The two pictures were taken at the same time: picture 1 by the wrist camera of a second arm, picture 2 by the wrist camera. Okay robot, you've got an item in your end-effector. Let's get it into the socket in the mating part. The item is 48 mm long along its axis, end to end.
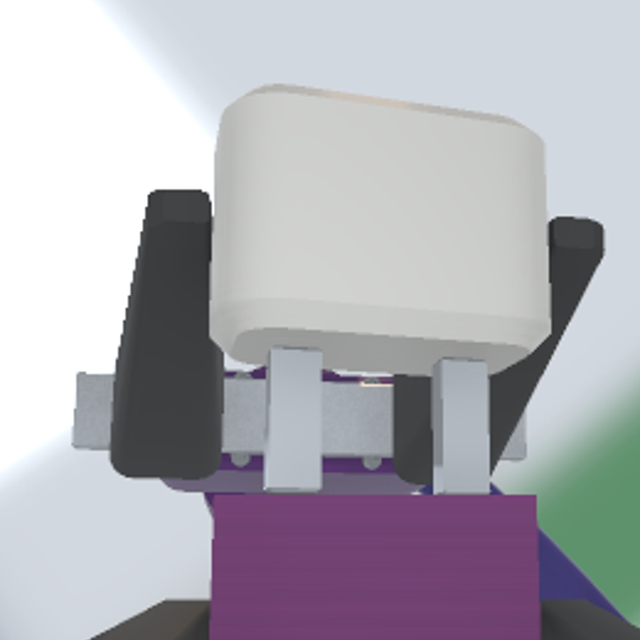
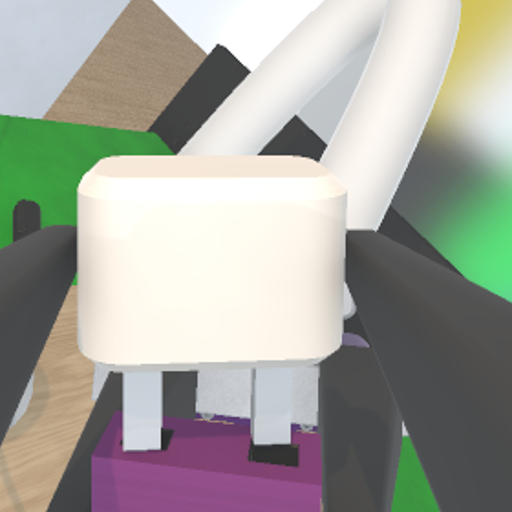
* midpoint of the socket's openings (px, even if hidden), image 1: (375, 499)
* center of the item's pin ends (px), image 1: (379, 495)
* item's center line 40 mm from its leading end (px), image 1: (378, 194)
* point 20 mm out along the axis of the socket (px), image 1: (375, 344)
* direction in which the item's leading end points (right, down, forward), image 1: [0.00, 0.99, -0.16]
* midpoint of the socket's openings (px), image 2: (209, 444)
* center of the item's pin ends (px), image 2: (206, 442)
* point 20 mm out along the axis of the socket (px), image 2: (211, 332)
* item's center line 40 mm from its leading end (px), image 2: (210, 213)
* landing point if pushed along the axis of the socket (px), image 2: (206, 445)
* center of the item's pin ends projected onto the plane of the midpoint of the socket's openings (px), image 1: (379, 500)
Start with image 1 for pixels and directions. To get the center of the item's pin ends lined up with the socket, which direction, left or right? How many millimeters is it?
0 mm
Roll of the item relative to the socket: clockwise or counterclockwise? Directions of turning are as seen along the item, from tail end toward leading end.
counterclockwise
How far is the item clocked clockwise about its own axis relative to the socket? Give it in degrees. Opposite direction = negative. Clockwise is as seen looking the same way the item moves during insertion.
-15
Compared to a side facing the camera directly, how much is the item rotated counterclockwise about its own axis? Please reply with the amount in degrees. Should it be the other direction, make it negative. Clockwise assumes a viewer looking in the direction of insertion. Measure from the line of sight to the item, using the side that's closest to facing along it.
15
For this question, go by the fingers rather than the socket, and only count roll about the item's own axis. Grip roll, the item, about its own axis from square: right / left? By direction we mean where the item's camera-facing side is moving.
right
